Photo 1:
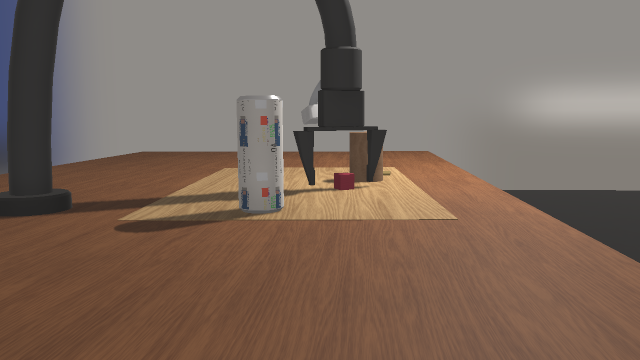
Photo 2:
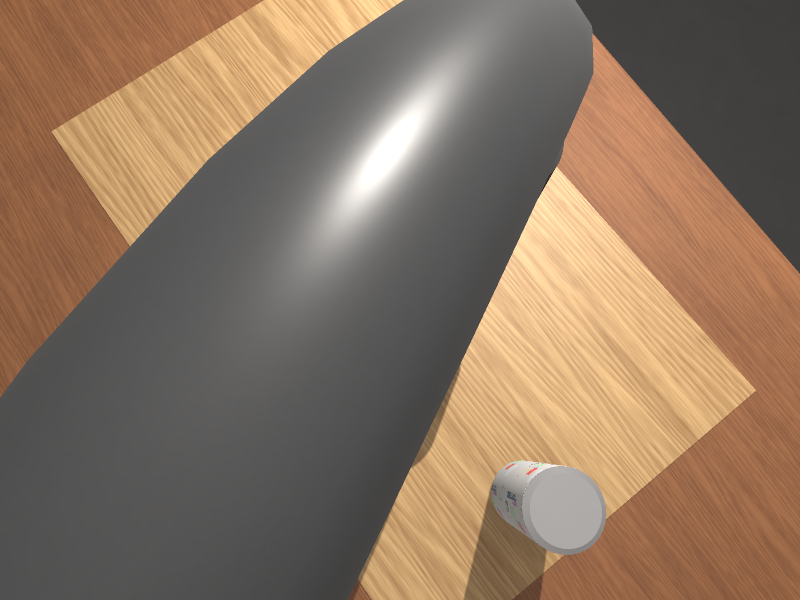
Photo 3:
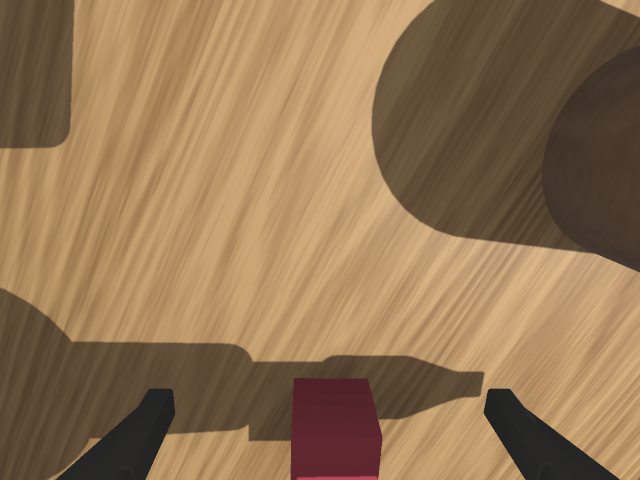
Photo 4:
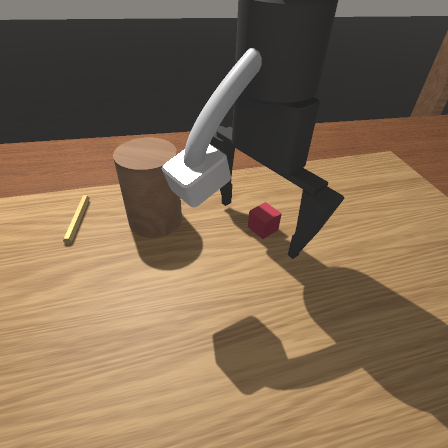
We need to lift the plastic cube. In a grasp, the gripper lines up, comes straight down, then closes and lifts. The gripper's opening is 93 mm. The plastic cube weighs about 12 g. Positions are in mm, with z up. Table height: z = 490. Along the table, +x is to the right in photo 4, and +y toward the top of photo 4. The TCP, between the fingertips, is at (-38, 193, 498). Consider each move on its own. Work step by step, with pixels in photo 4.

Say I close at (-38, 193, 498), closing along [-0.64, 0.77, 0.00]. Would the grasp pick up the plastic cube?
Open fingertips: (228, 204) and (290, 252)
Their height above the table: 8 mm
Way in: clear.
The fingers overlap it by 16 mm from their tips.
Width at the pads: 23 mm
Once gripped, the pads press on it head-on.
Weight: about 12 g
Center of mass: (264, 220), 11 mm horizontally from the middle of where it's gripped
The pads can hold that.
Answer: Yes.

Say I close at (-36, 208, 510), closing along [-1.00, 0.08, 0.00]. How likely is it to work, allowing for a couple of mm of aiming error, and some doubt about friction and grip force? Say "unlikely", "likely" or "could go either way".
Open fingertips: (215, 205) and (303, 212)
Their height above the table: 20 mm
Way in: clear.
The fingers overlap it by 3 mm from their tips.
They meet a corner or a slope.
That's too steep for friction to hold.
Answer: unlikely

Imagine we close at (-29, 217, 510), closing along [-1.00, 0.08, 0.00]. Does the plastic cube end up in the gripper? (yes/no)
Open fingertips: (221, 200) and (308, 206)
Their height above the table: 20 mm
Way in: clear.
The fingers overlap it by 4 mm from their tips.
They meet a corner or a slope.
That's too steep for friction to hold.
Answer: no

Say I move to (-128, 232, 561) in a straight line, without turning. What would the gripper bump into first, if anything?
Path of the gripper's tip: (257, 226) to (170, 152)
Height above the table: 8 mm to 71 mm
Nothing is in the way.
Answer: Nothing

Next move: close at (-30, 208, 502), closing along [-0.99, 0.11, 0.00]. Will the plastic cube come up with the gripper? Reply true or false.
Open fingertips: (221, 210) and (307, 218)
Their height above the table: 12 mm
Way in: clear.
The fingers overlap it by 11 mm from their tips.
They meet a corner or a slope.
That's too steep for friction to hold.
Answer: false

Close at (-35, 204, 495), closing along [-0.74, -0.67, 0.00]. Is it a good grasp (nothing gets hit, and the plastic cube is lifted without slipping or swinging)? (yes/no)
Open fingertips: (227, 242) and (286, 204)
Their height above the table: 5 mm
Way in: clear.
The fingers overlap it by 19 mm from their tips.
Width at the pads: 23 mm
Once gripped, the pads press on it head-on.
Weight: about 12 g
Center of mass: (264, 220), 7 mm horizontally from the middle of where it's gripped
The pads can hold that.
Answer: yes

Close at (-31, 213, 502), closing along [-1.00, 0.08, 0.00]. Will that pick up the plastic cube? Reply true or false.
Open fingertips: (219, 208) and (305, 214)
Their height above the table: 12 mm
Way in: clear.
The fingers overlap it by 12 mm from their tips.
They meet a corner or a slope.
That's too steep for friction to hold.
Answer: false

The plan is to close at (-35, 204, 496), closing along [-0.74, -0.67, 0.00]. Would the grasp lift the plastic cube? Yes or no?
Open fingertips: (227, 241) and (286, 203)
Their height above the table: 6 mm
Way in: clear.
The fingers overlap it by 18 mm from their tips.
Width at the pads: 23 mm
Once gripped, the pads press on it head-on.
Weight: about 12 g
Center of mass: (264, 220), 7 mm horizontally from the middle of where it's gripped
The pads can hold that.
Answer: Yes
